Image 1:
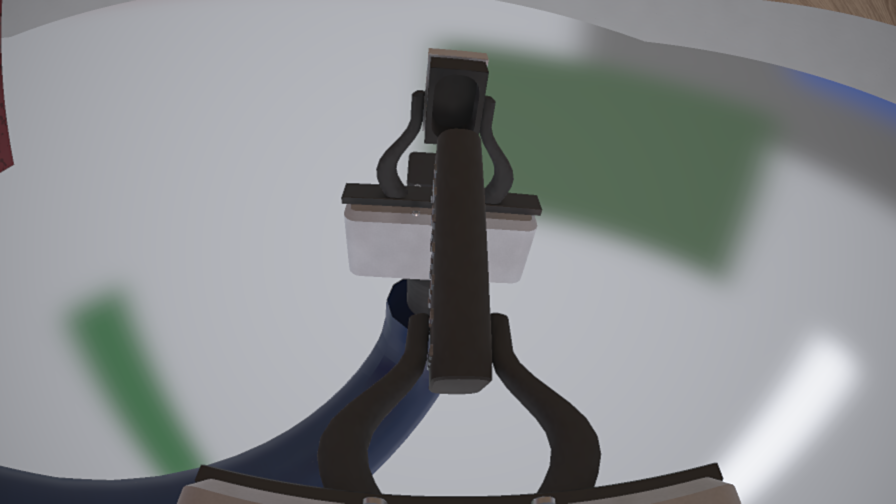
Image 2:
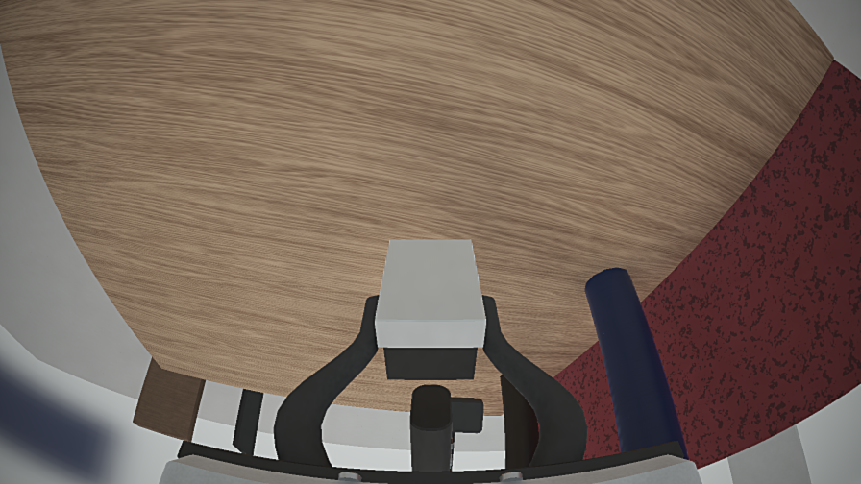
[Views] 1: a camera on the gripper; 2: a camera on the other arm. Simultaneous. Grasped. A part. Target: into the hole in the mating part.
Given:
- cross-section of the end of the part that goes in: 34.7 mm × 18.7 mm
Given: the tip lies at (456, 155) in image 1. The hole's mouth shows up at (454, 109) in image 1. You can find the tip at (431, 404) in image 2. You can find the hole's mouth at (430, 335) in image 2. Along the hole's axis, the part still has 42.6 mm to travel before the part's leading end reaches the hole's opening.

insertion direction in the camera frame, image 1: [-0.02, -0.72, 0.69]
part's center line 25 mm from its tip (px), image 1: (457, 201)
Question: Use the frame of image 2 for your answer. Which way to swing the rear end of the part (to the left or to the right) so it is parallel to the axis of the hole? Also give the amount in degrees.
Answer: 0°
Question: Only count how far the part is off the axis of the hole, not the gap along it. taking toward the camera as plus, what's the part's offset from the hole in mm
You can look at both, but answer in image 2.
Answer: +3 mm
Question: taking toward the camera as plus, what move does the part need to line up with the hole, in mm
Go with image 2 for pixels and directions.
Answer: -3 mm
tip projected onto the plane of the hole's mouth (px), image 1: (453, 113)
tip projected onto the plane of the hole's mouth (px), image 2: (431, 340)
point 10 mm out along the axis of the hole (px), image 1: (455, 117)
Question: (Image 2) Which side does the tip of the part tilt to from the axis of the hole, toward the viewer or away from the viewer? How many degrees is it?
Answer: away, 15°
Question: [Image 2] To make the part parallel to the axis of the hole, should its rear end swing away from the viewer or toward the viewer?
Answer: away
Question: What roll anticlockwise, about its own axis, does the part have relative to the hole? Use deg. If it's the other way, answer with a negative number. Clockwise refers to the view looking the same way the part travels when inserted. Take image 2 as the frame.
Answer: 1
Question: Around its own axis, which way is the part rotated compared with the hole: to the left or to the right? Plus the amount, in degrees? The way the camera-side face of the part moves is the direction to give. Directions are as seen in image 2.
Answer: left, 1°
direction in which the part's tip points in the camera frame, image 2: [0.00, -0.97, -0.24]
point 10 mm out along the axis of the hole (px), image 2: (430, 353)
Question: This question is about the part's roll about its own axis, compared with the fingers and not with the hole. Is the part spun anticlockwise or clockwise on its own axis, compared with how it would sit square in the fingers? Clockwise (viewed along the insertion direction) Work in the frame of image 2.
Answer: clockwise
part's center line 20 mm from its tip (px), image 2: (431, 435)
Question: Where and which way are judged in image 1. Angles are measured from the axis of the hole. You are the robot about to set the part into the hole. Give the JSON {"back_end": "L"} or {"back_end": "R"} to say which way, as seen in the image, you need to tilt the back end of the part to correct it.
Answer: {"back_end": "R"}
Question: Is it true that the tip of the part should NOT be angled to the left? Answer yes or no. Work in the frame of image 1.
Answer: no
